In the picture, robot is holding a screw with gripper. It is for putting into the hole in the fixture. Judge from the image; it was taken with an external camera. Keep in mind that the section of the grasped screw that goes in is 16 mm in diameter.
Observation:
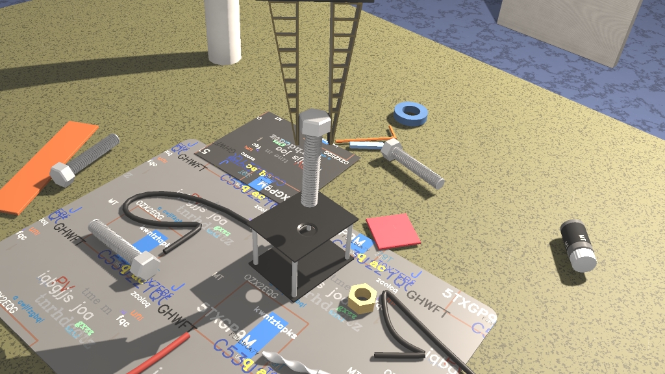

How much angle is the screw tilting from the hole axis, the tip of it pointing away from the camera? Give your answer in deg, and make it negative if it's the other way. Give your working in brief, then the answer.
If it were straight, the screw would be seen about 49° from end-on
It's seen about 52° from end-on
Its rear end leans 52 - 49 = 3° further from the camera, so its tip points nearer to the camera
=> -3
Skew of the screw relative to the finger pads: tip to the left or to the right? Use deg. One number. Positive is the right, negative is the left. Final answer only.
-1
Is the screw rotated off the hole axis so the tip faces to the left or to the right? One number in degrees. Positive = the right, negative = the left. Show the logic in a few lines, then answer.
Tip at [309, 202]
50 mm back along its center line: [312, 158]
If it were straight, that would be at [311, 160]
The difference has a component of 1.0 px to the right
At about 1.11 px/mm, that's 1.0 / 1.11 = 0.9 mm
Its rear end leans asin(0.9 / 50) = 1° that way, so its tip points to the left
=> -1
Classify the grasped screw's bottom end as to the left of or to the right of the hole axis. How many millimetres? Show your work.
Tip at [309, 202], hole at [307, 229]
Gap along the axis ≈ 31.8 mm
Pushed straight in, it lands at [308, 226]
Its miss has a component of 0.7 px to the right
Scale that way ≈ 1.02 px/mm
Offset = 0.7 / 1.02 = 0.7 mm
=> 0.7 mm right
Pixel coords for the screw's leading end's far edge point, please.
[309, 198]
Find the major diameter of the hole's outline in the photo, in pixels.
16
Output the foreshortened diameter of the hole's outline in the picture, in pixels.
11
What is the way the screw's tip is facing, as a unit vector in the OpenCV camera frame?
[-0.08, 0.81, 0.59]
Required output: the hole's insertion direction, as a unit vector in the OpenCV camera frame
[-0.06, 0.77, 0.63]
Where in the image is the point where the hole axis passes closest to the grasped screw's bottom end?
[308, 205]
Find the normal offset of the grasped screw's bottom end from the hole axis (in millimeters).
3.7
